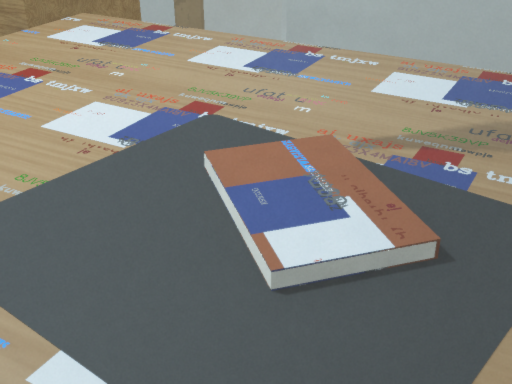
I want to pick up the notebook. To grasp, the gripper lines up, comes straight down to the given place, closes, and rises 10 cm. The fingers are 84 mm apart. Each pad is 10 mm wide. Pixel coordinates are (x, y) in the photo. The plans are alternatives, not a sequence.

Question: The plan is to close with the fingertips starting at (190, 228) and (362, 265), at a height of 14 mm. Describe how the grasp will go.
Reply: The fingers miss it, and close on air.

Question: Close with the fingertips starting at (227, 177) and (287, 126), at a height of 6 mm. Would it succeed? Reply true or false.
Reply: false
